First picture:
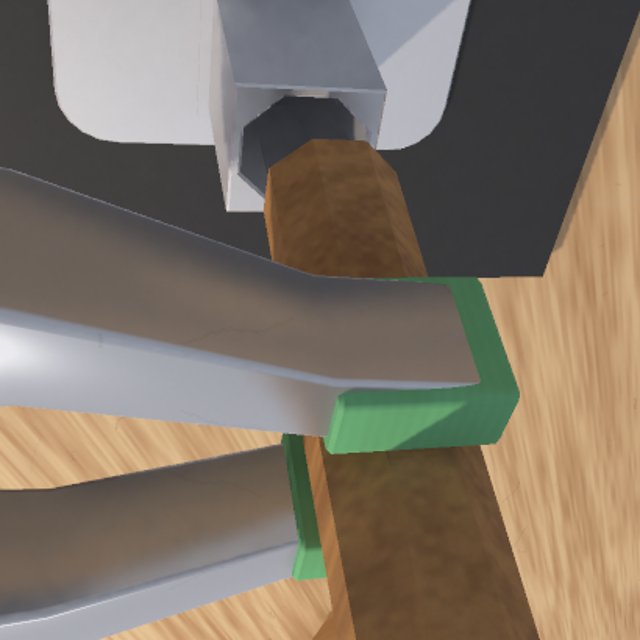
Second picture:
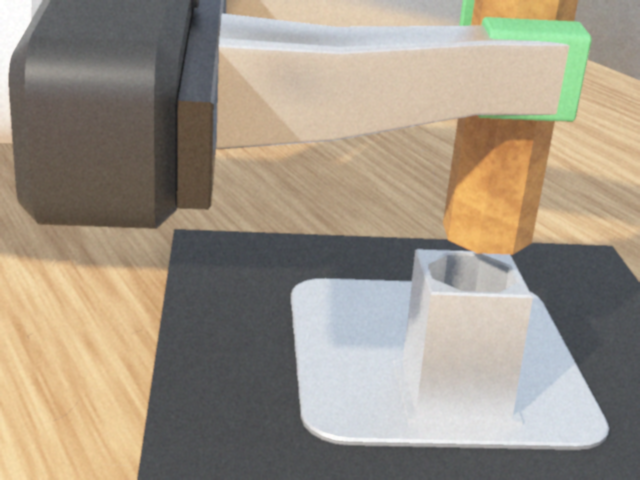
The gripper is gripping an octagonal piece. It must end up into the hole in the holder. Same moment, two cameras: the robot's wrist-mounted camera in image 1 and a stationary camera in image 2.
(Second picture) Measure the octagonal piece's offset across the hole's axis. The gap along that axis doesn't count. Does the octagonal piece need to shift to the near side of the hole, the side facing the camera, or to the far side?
near

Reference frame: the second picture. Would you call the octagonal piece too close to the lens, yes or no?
No

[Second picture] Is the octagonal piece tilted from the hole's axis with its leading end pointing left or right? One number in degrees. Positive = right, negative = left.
-1.1

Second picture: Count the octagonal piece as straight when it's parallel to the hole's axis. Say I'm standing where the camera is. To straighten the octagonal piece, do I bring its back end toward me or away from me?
Away
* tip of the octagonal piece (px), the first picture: (329, 190)
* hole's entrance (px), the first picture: (304, 153)
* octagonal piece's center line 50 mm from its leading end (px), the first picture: (394, 460)
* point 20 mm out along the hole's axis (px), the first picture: (326, 230)
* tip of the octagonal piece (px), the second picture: (486, 232)
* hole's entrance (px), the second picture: (472, 271)
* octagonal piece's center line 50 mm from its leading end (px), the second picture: (520, 28)
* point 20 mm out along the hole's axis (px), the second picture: (483, 194)
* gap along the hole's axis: 1.03 cm
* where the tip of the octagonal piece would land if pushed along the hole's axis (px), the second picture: (481, 271)
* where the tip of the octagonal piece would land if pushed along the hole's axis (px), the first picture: (318, 153)

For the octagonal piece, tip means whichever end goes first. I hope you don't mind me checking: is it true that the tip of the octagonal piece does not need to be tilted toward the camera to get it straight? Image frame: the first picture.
Yes

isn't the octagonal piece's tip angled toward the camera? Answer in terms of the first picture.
yes
